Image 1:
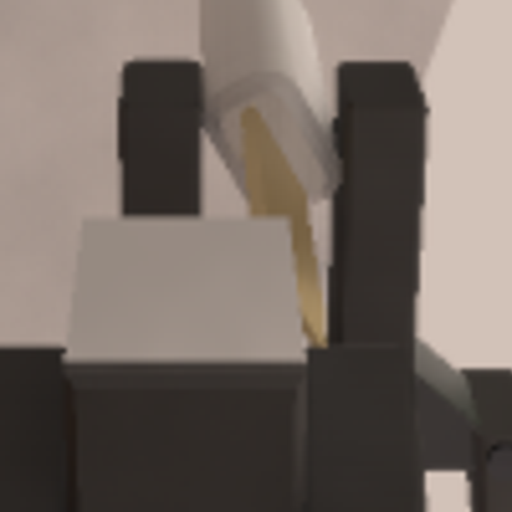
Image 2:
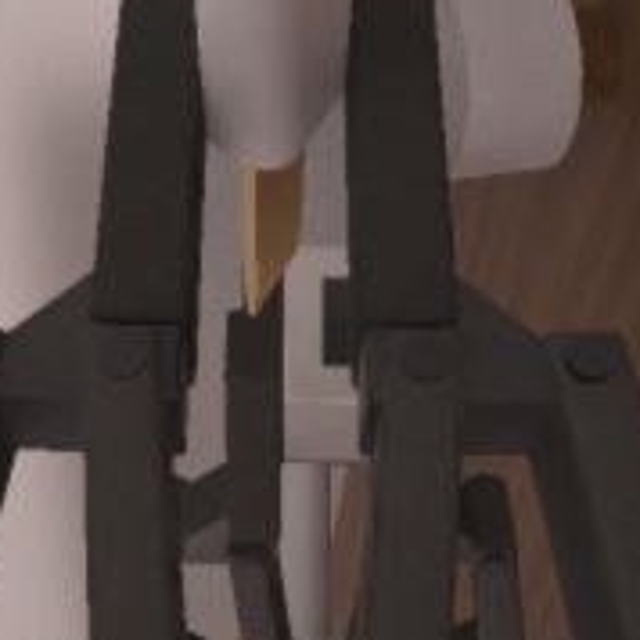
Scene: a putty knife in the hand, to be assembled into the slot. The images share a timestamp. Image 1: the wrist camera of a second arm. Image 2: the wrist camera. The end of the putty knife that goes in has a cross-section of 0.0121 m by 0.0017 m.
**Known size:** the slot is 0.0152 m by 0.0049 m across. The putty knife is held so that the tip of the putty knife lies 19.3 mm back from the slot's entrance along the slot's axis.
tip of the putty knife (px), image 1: (292, 305)
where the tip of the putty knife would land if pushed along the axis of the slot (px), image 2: (273, 341)
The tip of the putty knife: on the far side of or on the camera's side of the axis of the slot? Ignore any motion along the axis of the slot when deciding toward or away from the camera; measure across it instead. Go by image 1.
far side
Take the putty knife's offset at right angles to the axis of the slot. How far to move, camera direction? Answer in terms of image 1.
4.2 mm toward the camera.
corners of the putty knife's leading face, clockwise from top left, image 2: (292, 247), (297, 249), (254, 316), (249, 313)
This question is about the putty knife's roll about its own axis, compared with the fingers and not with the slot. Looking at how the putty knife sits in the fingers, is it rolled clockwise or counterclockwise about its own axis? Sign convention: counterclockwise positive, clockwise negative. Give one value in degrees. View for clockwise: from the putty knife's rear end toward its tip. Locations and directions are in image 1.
-29
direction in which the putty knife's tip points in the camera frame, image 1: [0.00, 0.50, -0.87]
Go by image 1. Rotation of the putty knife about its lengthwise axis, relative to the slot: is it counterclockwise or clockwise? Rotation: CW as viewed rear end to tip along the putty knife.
clockwise
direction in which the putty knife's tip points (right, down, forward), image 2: [-0.01, 0.59, 0.80]
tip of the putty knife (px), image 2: (273, 281)
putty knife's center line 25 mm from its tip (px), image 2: (274, 184)
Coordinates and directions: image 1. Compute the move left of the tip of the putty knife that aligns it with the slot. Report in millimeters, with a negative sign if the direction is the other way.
9.6
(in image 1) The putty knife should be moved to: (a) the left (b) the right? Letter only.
a
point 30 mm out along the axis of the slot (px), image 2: (348, 220)
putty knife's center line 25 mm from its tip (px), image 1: (279, 203)
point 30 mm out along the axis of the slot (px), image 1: (185, 224)
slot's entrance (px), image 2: (338, 320)
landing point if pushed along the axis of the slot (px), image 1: (304, 405)
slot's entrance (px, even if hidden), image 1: (185, 366)
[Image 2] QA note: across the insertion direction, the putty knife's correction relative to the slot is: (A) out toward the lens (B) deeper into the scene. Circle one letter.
B
